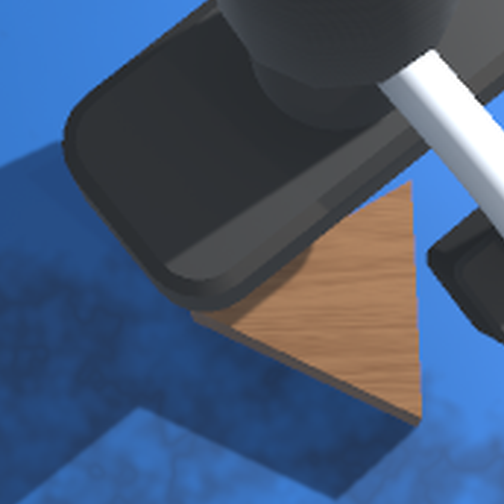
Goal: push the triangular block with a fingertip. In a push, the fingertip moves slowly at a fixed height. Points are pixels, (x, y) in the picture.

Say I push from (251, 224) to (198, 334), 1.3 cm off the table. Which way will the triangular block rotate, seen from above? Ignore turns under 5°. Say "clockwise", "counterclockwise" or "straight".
counterclockwise
